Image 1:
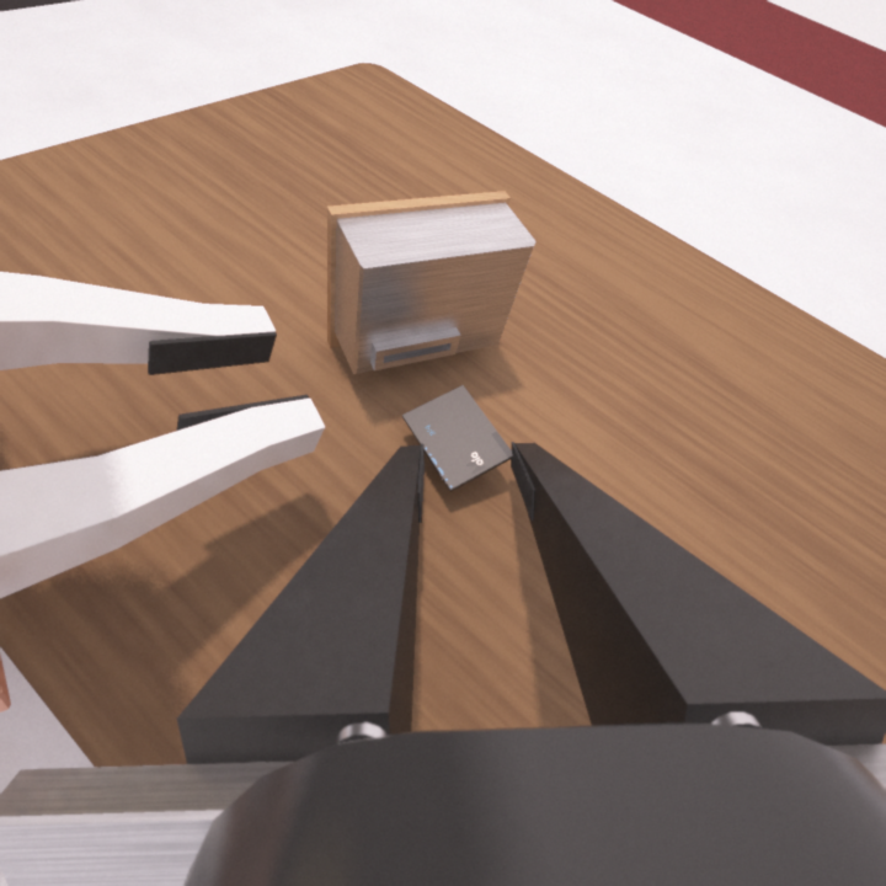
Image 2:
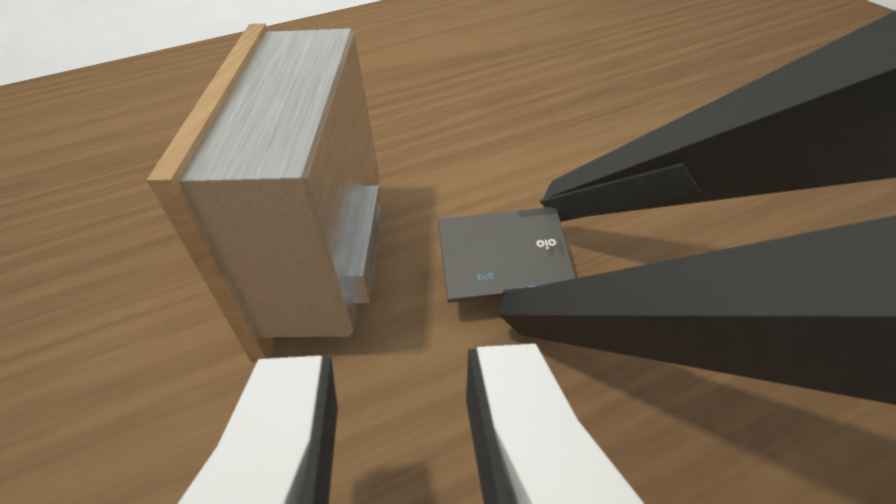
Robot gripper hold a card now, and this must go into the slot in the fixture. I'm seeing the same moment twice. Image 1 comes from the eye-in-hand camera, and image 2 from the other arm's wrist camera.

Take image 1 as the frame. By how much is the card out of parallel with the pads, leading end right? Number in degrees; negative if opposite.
-29
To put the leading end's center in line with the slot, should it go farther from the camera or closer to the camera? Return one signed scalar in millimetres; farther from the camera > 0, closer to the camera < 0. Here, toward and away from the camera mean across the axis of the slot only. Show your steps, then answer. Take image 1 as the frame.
Image 1: leading end at (433, 401), slot at (418, 352)
Image 2: leading end at (442, 259), slot at (374, 240)
Let g be the gap along the axis, d the offset away from image 1's camera, and s the offset to the right in image 1
s ≈ -3.2 mm
In image 1 it looks 16.8 mm out along the axis: 0.8 g + 0.6 d + 0.01 s = 16.8
In image 2 it looks 17.1 mm out along the axis: 0.98 g + 0.17 d + 0.06 s = 17.1
Solving: g = 16.6 mm, d = 5.9 mm
Final answer: -5.9
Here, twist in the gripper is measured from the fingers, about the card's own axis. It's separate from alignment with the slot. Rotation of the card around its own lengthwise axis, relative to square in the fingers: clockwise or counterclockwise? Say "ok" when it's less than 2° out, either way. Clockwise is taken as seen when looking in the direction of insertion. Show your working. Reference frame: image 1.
Across its leading end, its midline runs from (402, 416) to (462, 386)
Square in the fingers, that would run from (402, 416) to (462, 386)
So it's rolled about 0°
Final answer: ok
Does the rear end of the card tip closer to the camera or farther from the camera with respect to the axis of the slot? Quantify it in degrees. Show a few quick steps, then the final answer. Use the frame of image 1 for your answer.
Leading end at (433, 401)
30 mm back along its center line: (479, 468)
If it were straight, that would be at (470, 472)
The difference has a component of 1.9 px farther from the camera
At about 1.25 px/mm, that's 1.9 / 1.25 = 1.5 mm
Its rear end leans asin(1.5 / 30) = 3° that way, so its leading end points closer to the camera
Final answer: Farther, 3°
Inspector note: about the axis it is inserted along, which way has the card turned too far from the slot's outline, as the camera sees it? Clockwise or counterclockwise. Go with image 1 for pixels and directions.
counterclockwise
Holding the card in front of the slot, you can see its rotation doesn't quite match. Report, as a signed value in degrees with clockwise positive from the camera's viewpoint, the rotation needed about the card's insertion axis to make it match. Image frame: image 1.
+12 degrees
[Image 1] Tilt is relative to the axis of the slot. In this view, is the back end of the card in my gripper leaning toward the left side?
No
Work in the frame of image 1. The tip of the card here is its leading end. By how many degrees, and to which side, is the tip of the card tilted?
6° to the left
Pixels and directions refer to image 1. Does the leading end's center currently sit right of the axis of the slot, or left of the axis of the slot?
Left
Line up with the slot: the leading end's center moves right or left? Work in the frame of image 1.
Right
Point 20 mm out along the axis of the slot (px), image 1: (441, 395)
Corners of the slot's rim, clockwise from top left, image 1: (384, 356), (451, 342), (449, 349), (383, 363)
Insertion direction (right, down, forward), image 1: [-0.40, -0.79, 0.46]
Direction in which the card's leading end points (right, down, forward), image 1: [-0.51, -0.75, 0.42]
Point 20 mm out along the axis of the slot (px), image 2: (455, 239)
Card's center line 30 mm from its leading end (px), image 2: (558, 246)
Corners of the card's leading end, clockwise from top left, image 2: (437, 219), (447, 299), (447, 303), (437, 223)
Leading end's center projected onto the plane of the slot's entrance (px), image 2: (378, 260)
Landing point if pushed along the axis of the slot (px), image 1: (414, 366)
